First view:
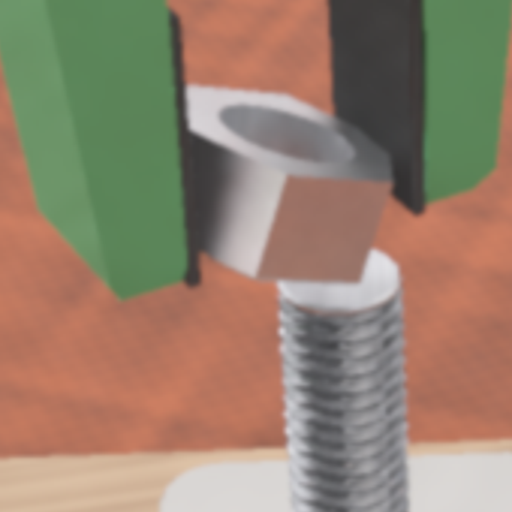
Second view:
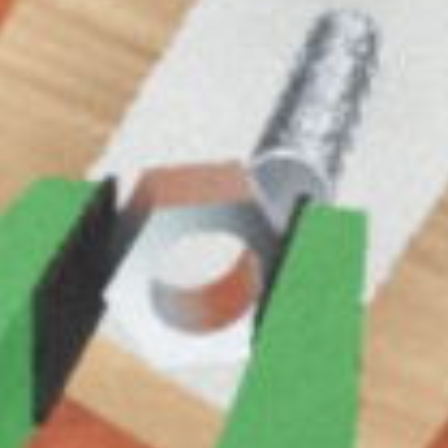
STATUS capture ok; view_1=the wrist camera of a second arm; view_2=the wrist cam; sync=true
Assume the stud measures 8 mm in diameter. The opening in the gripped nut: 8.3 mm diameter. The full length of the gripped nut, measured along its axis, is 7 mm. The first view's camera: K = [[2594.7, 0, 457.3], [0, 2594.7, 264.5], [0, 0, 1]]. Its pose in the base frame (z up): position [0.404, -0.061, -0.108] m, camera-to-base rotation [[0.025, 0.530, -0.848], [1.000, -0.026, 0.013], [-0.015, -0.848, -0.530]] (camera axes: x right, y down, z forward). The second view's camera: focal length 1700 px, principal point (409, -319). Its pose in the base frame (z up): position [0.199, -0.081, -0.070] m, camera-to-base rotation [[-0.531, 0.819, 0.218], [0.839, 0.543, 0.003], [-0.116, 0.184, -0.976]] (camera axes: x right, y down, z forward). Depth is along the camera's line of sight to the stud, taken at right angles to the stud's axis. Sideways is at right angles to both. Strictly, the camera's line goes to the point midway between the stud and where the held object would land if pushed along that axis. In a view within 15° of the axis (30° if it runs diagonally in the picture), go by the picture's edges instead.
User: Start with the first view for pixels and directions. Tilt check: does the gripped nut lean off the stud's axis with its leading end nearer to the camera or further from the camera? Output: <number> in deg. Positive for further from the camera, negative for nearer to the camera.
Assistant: -10
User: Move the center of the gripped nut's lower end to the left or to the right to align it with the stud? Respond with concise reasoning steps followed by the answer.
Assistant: Leading end at (254, 237), stud at (339, 275)
Gap along the axis ≈ 5.5 mm
Pushed straight on, it lands at (259, 314)
Its miss has a component of 82.0 px to the left
Scale that way ≈ 16.28 px/mm
Offset = 82.0 / 16.28 = 5.0 mm
=> right
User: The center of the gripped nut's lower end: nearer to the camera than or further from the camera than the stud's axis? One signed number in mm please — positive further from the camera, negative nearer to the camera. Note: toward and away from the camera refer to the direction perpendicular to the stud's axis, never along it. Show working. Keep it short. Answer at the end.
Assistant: The first view: leading end at (254, 237), stud at (339, 275)
The second view: leading end at (192, 238), stud at (285, 197)
Let g be the gap along the axis, d the offset away from the first view's camera, and s the offset to the right in the first view
s ≈ -5.0 mm
In the first view it looks 2.5 mm out along the axis: 0.85 g + 0.53 d + 0.01 s = 2.5
In the second view it looks 5.4 mm out along the axis: 0.49 g - 0.86 d + 0.13 s = 5.4
Solving: g = 5.5 mm, d = -3.9 mm
=> -3.9
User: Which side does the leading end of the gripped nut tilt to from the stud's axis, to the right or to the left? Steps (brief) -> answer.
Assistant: Leading end at (254, 237)
10 mm back along its center line: (301, 83)
If it were straight, that would be at (244, 89)
The difference has a component of 56.9 px to the right
At about 17.26 px/mm, that's 56.9 / 17.26 = 3.3 mm
Its back end leans asin(3.3 / 10) = 19° that way, so its leading end points to the left
=> left
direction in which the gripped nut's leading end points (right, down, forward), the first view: [-0.30, 0.89, 0.33]
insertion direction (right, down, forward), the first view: [0.01, 0.85, 0.53]
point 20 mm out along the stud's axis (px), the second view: (231, 336)
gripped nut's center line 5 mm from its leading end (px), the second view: (201, 271)
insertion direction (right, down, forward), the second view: [0.12, -0.18, 0.98]
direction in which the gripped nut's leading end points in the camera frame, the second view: [-0.26, -0.19, 0.95]
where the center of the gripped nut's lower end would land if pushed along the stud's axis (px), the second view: (208, 203)
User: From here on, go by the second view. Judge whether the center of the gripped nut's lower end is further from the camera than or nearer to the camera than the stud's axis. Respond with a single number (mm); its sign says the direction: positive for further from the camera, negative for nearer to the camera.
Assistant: 3.3
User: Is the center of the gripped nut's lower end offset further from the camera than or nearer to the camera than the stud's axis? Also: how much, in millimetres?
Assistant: further, 3.3 mm
